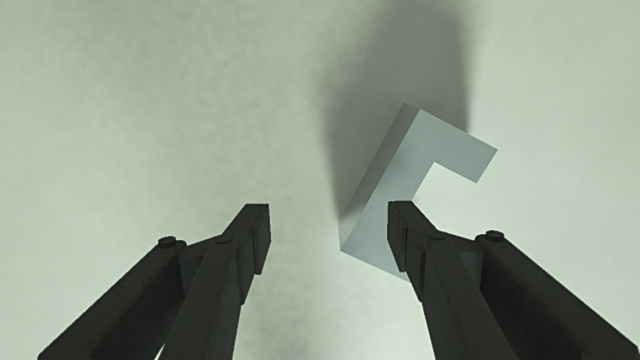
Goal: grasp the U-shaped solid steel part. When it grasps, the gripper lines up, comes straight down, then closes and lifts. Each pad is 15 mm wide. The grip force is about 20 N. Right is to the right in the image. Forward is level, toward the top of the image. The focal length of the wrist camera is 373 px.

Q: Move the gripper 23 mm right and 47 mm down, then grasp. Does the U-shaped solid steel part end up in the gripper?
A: Yes.

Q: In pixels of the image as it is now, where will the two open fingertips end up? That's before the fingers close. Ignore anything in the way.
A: [330, 186] and [418, 184]

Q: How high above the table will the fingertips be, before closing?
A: 18 mm
